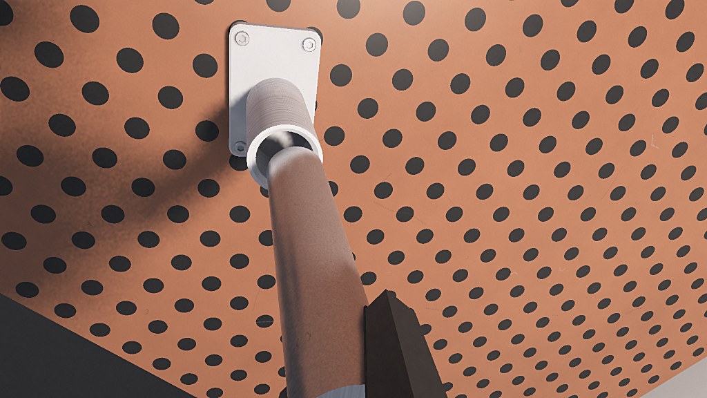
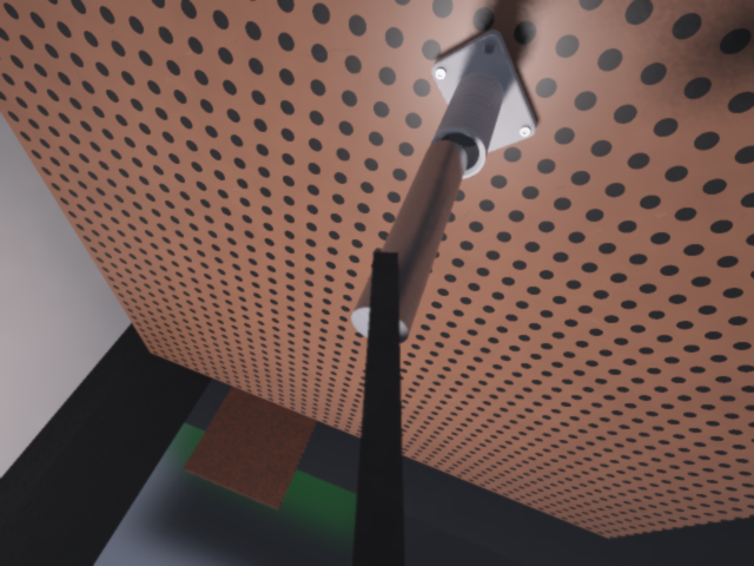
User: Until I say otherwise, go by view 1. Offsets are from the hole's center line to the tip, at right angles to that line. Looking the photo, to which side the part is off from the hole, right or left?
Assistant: Right
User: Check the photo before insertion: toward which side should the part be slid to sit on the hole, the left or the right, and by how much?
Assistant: The left, 3 mm
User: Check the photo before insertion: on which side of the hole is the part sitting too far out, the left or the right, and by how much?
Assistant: The right, 3 mm
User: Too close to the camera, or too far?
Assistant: Too far.
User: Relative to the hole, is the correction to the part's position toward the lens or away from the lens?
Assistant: Toward the lens
